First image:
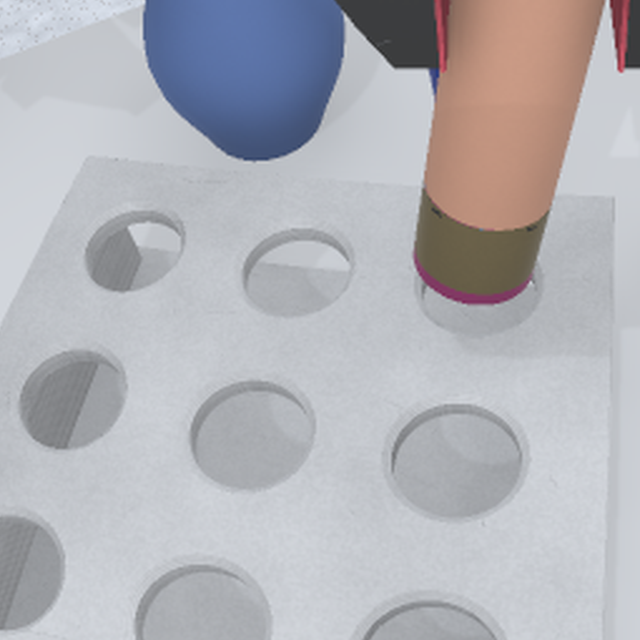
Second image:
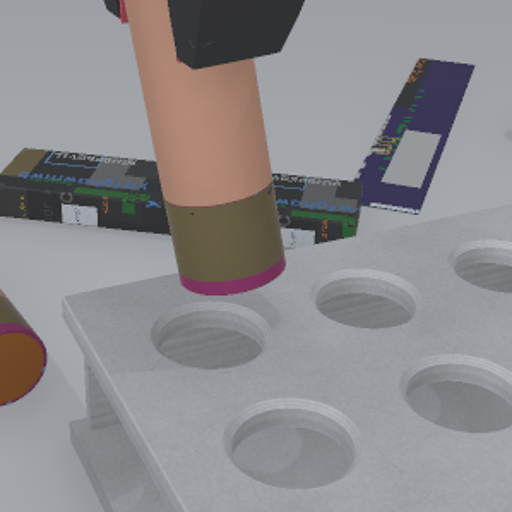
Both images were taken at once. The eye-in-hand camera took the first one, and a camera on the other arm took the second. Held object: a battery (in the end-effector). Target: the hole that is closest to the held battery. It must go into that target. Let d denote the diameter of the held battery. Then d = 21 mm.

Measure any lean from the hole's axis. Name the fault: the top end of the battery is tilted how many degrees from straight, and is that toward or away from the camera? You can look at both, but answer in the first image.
5 degrees away from the camera
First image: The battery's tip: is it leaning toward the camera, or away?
toward
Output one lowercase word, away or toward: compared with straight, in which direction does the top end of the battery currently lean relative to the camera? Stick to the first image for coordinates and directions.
away
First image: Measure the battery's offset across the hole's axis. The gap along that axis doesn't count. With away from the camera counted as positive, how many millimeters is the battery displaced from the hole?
-4.5 mm
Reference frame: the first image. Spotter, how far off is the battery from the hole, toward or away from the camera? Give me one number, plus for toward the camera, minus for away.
+4.5 mm
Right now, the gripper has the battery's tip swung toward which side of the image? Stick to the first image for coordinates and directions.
Left
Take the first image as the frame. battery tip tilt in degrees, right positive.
-11
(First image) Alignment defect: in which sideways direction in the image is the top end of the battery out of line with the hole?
Right
